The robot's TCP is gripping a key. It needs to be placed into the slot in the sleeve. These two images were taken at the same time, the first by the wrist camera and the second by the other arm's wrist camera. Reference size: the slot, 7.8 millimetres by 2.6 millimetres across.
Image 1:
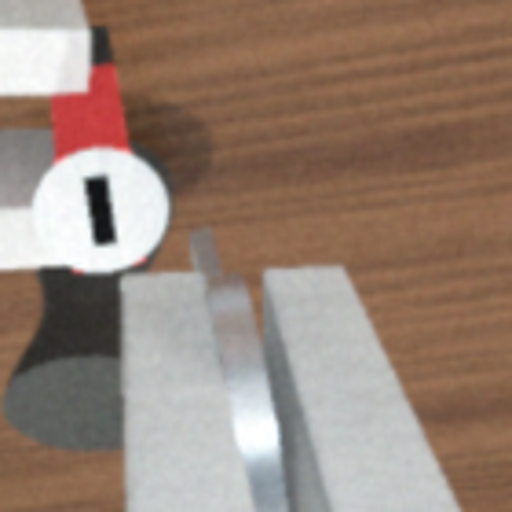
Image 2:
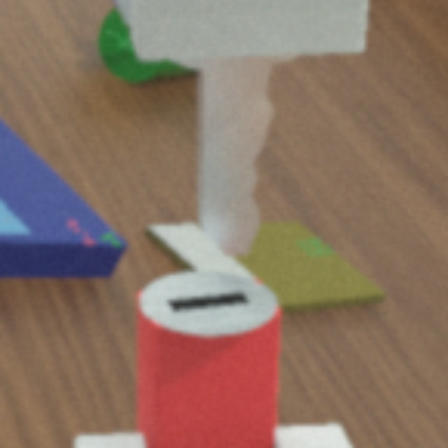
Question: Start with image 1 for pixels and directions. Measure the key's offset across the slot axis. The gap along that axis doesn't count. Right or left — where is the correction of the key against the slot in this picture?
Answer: Left
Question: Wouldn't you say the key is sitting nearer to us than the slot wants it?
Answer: No
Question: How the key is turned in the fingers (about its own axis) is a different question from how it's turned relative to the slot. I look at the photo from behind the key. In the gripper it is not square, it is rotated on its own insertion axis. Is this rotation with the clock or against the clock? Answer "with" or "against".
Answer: against
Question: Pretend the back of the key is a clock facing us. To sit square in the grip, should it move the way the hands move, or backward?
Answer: It should move the way the hands move, 6°.
